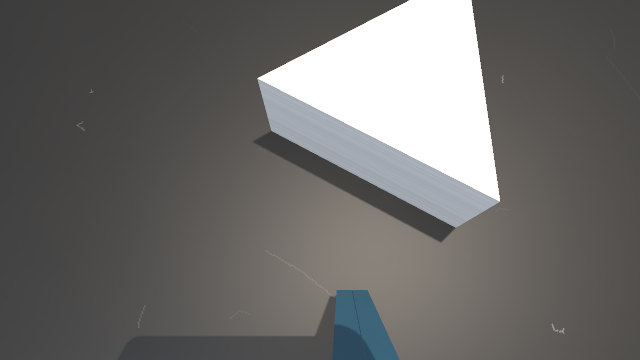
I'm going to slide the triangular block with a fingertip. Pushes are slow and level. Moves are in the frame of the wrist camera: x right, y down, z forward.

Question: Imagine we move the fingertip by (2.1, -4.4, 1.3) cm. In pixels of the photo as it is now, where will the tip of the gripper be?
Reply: (409, 168)

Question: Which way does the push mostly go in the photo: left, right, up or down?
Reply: up

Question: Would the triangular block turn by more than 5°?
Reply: Yes.
